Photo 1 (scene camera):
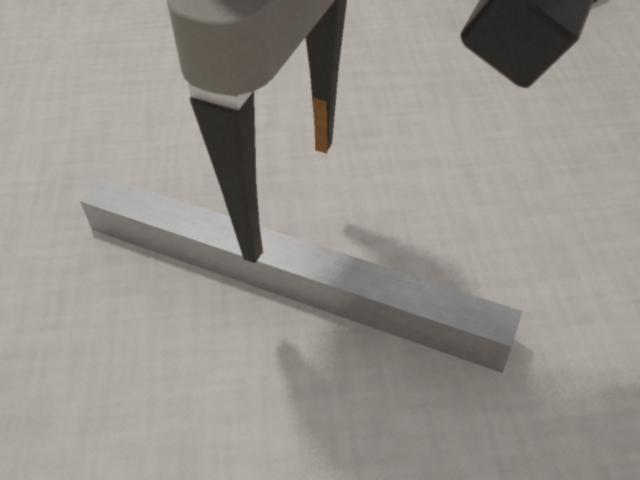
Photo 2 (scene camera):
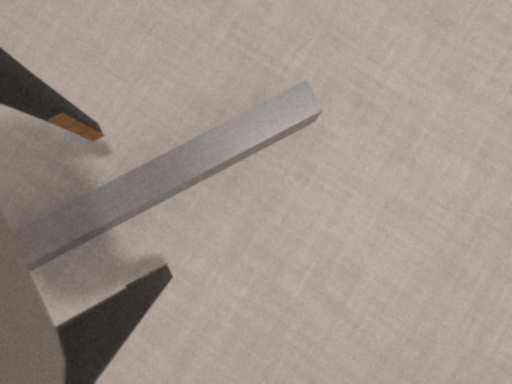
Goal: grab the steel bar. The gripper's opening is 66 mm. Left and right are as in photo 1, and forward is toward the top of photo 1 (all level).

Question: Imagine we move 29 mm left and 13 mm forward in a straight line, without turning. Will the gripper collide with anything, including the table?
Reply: No
